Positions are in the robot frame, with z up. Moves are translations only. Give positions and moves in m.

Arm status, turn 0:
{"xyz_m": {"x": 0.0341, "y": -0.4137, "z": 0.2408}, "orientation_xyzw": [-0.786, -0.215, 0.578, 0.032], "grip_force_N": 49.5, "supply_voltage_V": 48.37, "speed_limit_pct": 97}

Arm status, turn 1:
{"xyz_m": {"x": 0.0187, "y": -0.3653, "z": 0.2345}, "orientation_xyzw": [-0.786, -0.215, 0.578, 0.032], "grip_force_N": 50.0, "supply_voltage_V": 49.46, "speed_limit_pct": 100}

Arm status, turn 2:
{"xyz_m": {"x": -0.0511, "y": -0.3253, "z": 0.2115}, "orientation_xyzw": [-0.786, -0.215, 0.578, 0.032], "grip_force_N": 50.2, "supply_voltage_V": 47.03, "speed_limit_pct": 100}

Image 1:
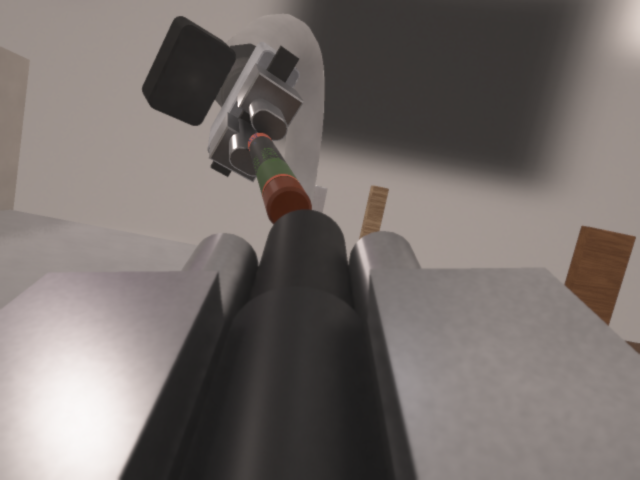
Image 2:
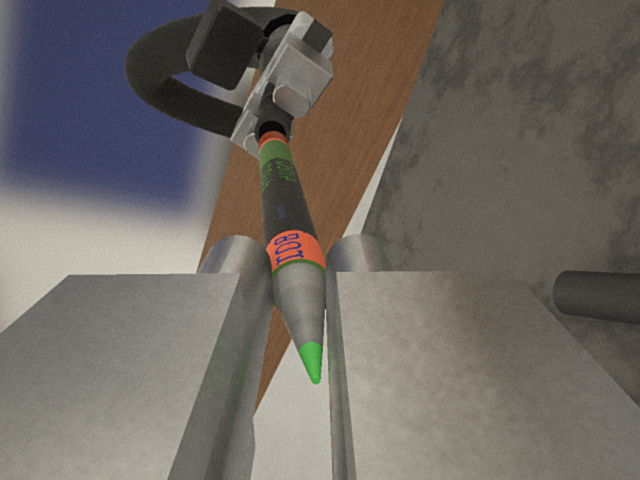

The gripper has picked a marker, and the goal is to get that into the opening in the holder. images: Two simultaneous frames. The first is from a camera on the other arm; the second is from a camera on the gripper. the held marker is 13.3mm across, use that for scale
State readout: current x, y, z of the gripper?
{"x": -0.0511, "y": -0.3253, "z": 0.2115}
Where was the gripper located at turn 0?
{"x": 0.0341, "y": -0.4137, "z": 0.2408}
